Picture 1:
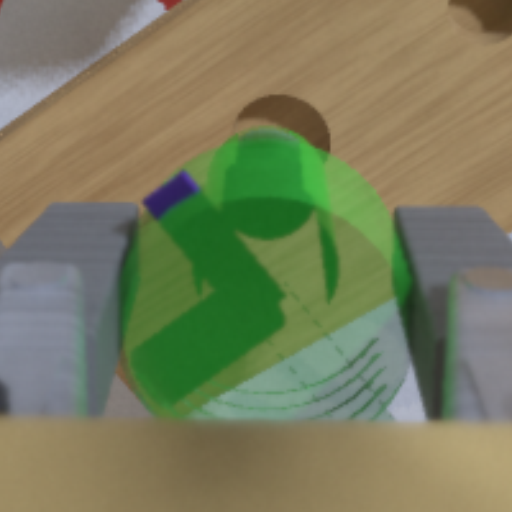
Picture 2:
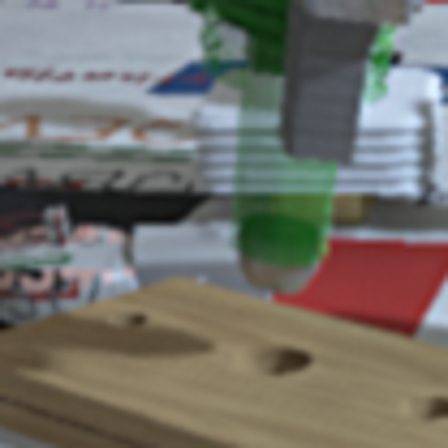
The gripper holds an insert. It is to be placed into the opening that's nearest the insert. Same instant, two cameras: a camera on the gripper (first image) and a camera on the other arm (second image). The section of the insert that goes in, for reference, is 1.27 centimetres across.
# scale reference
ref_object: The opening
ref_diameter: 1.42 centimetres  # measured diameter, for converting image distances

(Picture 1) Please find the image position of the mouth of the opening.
x=280, y=140
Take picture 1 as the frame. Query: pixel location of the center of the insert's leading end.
x=266, y=168
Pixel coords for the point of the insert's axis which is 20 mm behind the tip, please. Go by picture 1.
x=266, y=226
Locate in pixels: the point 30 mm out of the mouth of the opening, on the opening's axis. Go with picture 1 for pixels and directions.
x=251, y=253
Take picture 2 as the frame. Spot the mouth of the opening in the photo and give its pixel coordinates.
x=269, y=360
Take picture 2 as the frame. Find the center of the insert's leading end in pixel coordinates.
x=274, y=282
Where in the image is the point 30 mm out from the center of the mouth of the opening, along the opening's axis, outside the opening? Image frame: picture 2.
x=255, y=166
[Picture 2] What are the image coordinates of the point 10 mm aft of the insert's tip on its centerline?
x=280, y=219
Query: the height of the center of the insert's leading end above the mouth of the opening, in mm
12.3
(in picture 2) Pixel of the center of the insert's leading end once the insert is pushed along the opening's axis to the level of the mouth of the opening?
x=279, y=359
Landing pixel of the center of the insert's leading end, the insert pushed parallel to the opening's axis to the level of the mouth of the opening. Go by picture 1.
x=277, y=128
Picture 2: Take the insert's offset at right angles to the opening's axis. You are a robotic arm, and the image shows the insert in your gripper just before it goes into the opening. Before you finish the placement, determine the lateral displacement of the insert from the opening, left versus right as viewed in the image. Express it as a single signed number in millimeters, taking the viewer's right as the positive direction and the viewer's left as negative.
+1.7 mm
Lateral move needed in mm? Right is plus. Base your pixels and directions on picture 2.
-1.7 mm
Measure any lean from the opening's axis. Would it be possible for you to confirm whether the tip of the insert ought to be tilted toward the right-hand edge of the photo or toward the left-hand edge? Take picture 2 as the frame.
It ought to be tilted toward the right-hand edge.
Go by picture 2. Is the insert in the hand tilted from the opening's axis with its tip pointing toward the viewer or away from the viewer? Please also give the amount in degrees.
5.9° away
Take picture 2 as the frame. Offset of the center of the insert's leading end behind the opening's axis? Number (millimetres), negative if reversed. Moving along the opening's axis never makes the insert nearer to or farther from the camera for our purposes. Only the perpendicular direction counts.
0.7
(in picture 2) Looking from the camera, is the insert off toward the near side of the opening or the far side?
Far side
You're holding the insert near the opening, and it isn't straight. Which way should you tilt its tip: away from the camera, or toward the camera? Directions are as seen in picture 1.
toward
